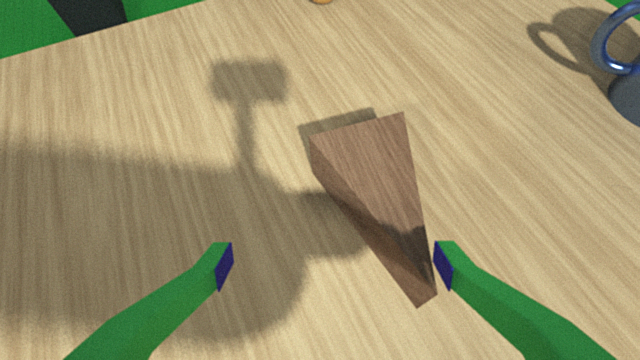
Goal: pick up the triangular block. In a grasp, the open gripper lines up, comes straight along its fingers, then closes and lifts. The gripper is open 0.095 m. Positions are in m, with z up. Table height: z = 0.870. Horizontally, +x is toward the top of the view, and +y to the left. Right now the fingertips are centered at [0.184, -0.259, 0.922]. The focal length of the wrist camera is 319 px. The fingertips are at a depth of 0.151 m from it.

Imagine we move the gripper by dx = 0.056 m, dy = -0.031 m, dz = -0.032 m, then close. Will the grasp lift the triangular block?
Yes
